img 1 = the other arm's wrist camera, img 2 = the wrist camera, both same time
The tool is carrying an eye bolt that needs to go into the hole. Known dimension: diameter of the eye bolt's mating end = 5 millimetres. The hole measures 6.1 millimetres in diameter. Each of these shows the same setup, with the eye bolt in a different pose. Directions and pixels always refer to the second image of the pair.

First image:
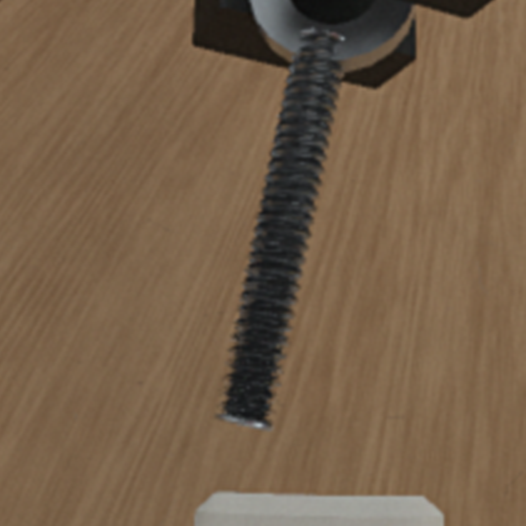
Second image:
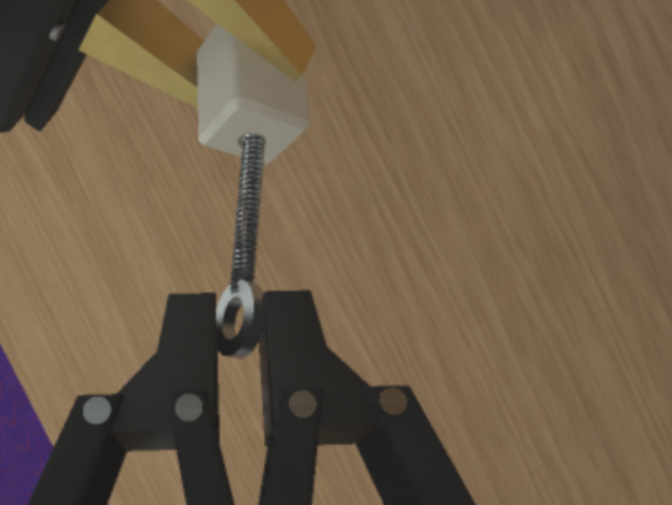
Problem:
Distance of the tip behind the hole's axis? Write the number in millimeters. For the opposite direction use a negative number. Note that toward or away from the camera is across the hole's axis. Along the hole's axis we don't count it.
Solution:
-9

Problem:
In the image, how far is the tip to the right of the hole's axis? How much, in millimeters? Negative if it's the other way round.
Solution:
1

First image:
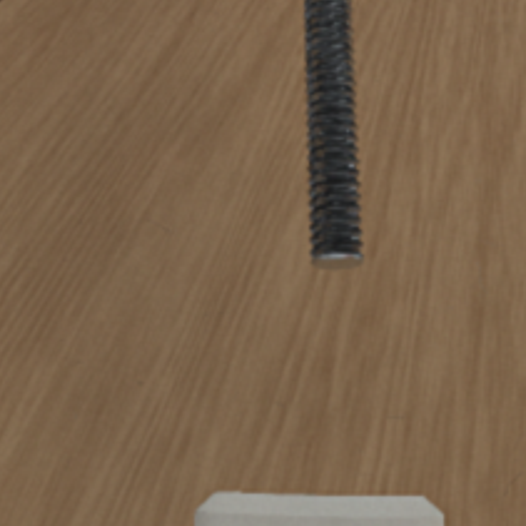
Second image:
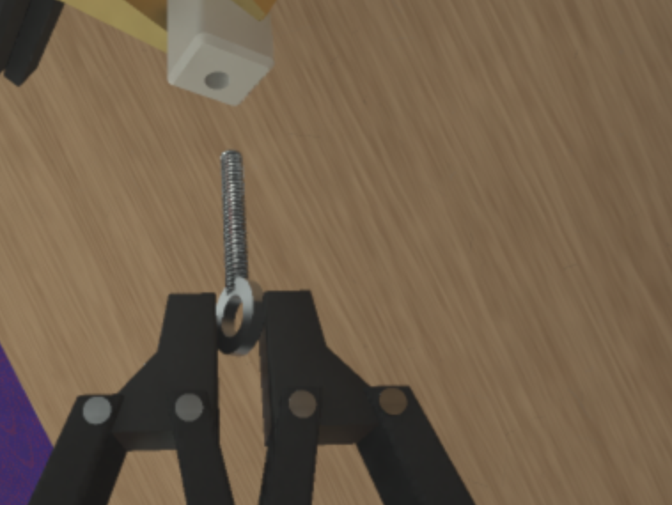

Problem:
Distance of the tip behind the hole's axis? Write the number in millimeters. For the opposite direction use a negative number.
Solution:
1

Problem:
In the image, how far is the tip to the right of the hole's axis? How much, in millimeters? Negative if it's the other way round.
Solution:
3

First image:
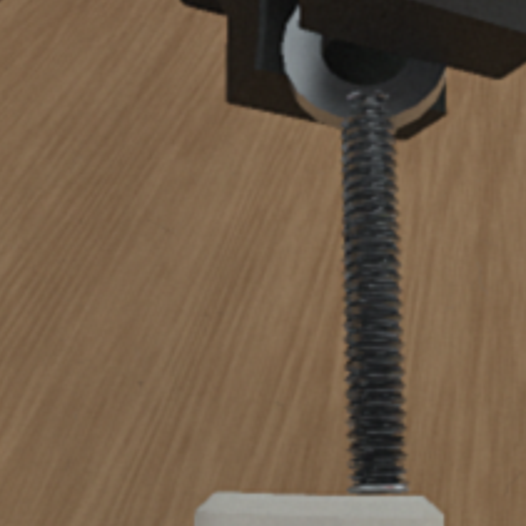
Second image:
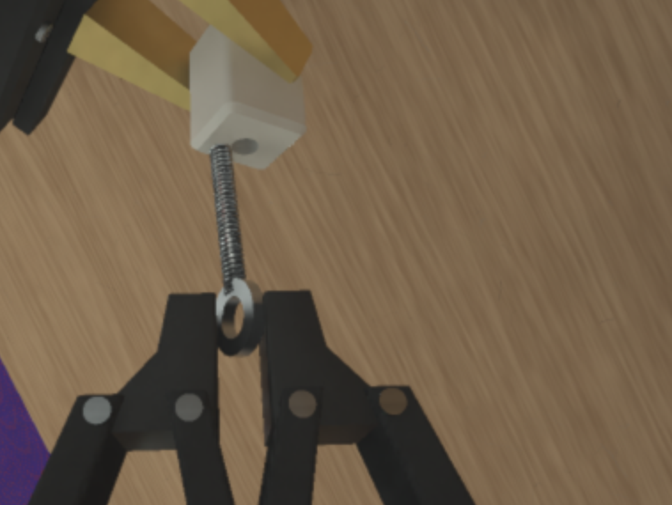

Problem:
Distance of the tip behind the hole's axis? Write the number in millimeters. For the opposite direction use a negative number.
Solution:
0

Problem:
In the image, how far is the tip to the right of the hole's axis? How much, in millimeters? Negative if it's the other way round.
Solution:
-5

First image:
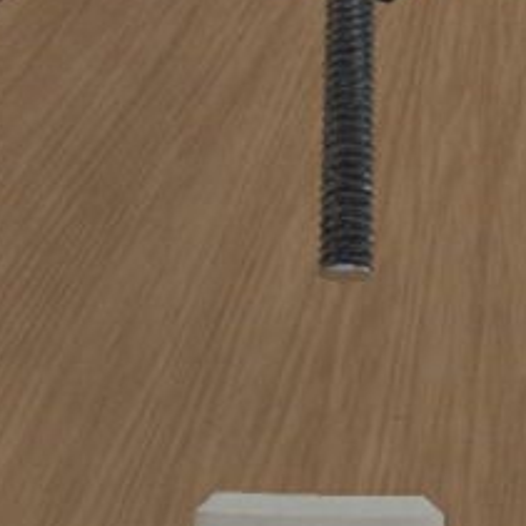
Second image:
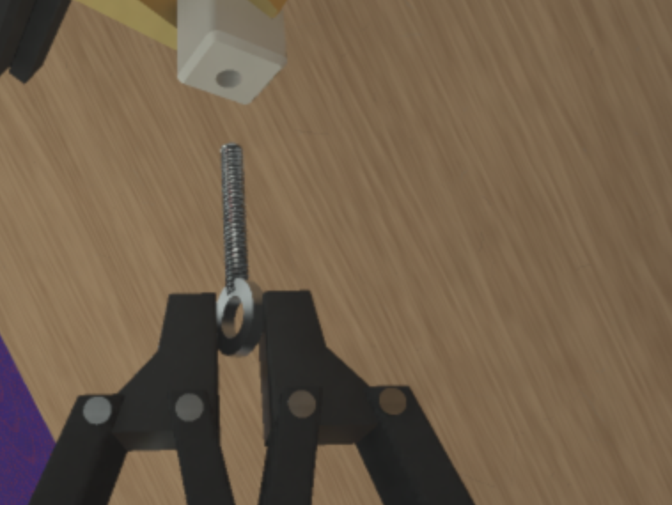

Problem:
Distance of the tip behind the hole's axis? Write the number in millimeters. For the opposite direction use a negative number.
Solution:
0

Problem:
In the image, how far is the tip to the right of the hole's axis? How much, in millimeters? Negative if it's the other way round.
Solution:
0

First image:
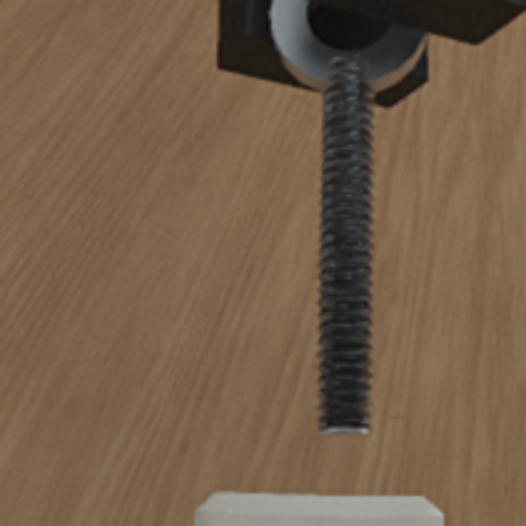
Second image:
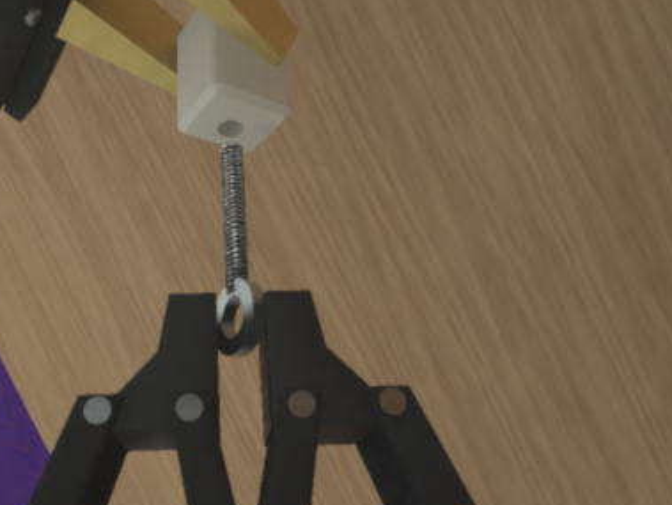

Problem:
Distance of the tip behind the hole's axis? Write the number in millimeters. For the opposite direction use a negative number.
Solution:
0

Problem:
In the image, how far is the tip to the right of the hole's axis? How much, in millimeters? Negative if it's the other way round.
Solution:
0

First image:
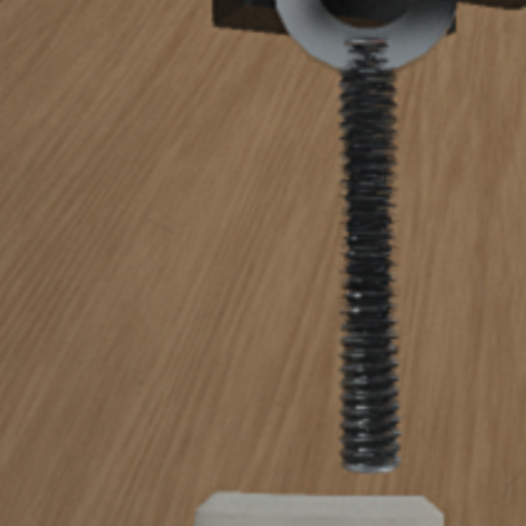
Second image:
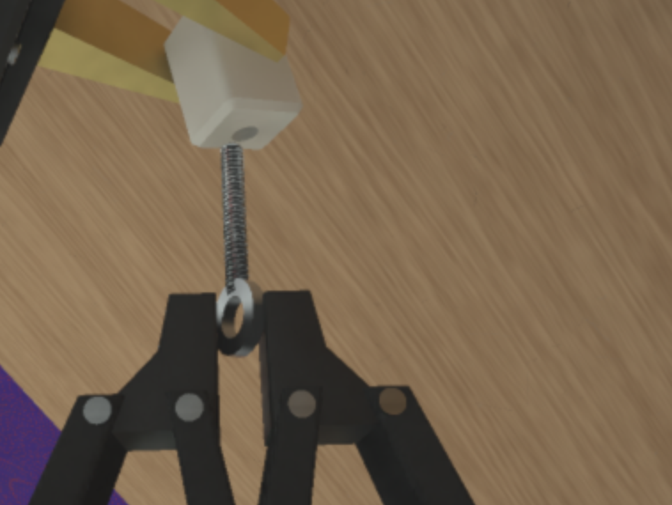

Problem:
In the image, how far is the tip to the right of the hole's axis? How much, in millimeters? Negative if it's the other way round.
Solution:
-4
